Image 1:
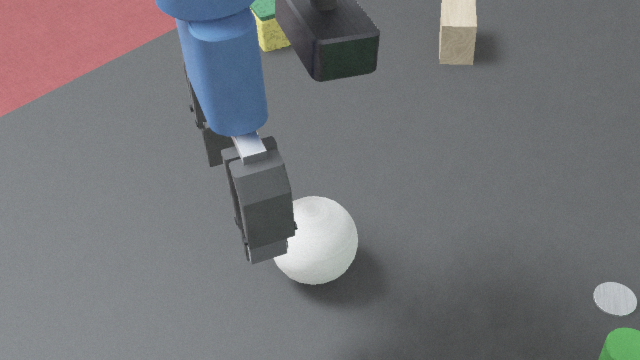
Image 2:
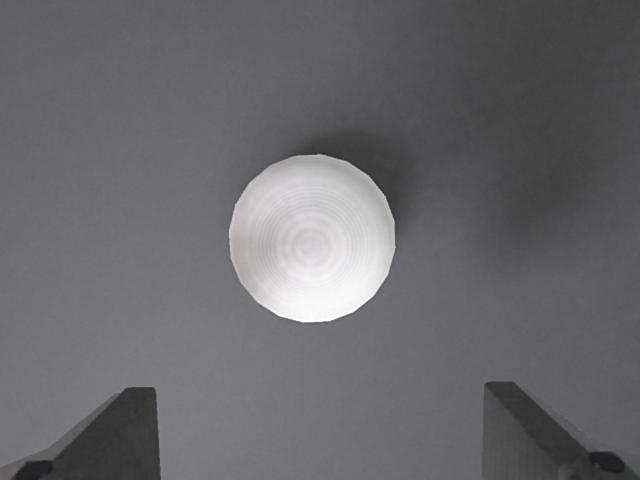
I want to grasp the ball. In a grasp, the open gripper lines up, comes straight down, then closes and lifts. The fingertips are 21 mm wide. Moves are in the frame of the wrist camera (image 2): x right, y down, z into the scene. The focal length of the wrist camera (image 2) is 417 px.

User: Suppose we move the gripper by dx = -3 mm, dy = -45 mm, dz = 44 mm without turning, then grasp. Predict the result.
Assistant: It's held firmly, and lifts cleanly.
